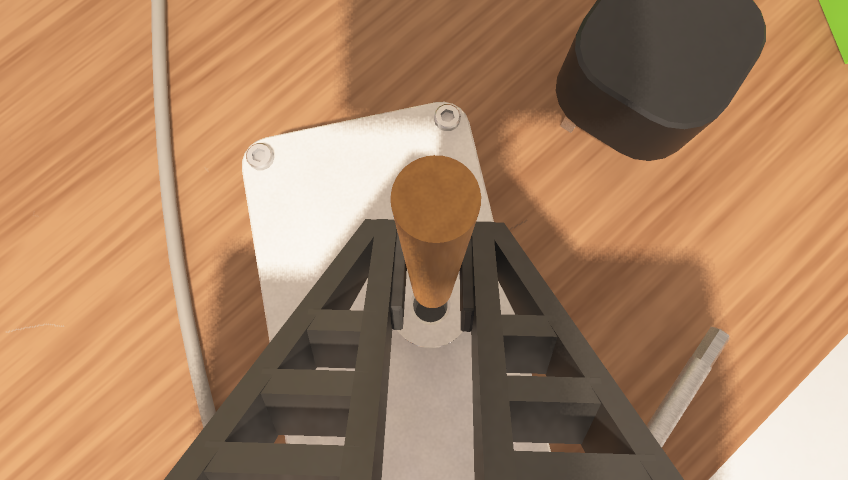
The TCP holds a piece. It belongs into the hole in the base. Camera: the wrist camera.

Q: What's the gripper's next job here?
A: It's lined up and straight, so slide it straight in.
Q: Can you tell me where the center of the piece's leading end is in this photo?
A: (432, 288)
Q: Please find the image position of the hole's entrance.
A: (430, 304)
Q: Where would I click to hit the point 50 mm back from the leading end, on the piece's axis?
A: (434, 222)
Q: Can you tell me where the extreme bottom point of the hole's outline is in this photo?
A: (430, 322)
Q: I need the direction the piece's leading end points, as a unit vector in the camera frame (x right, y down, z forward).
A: [0.01, 0.19, 0.98]
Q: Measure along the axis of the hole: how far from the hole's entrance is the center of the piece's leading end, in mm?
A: Can't tell exactly when looking along the axis: probably 26 to 41 mm. A look from the side would settle it.
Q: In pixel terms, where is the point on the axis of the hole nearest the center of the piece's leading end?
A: (430, 288)
